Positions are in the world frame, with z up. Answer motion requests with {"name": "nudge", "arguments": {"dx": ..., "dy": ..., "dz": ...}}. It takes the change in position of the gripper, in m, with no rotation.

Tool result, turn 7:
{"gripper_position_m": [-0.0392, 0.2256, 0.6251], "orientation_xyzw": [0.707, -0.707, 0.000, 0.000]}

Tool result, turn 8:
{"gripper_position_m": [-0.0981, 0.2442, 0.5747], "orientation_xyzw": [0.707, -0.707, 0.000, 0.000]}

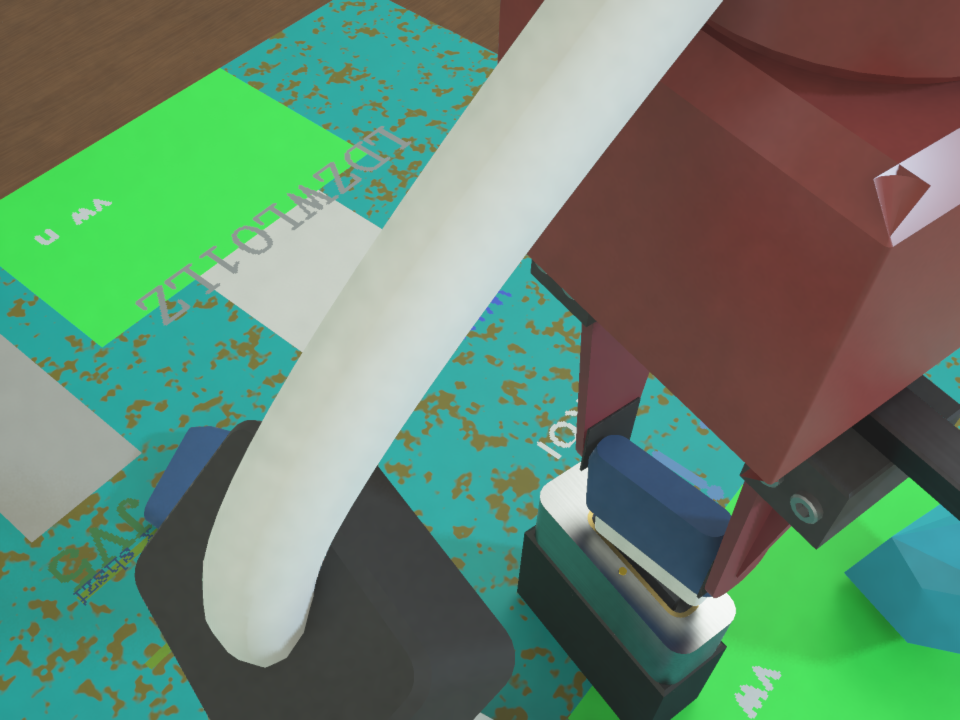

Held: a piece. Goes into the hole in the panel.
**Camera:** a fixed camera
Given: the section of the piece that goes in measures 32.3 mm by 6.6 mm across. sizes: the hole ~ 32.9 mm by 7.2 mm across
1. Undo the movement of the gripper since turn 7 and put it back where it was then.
{"name": "nudge", "arguments": {"dx": 0.0589, "dy": -0.0186, "dz": 0.0504}}
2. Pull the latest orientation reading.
[0.707, -0.707, 0.000, 0.000]
